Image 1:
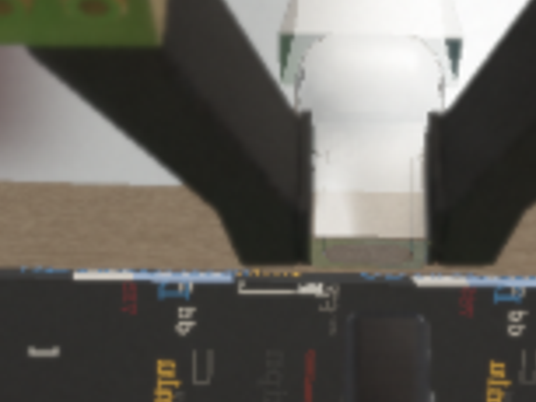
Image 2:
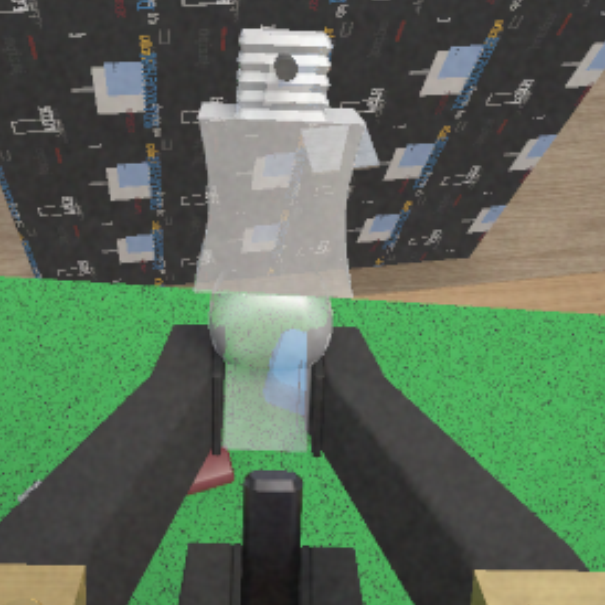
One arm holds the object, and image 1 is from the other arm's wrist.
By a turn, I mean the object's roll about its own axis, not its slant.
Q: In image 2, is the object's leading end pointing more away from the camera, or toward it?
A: away

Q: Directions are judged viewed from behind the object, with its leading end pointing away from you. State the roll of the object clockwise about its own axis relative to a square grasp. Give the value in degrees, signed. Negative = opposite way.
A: -0.2

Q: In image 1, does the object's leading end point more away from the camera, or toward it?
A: toward
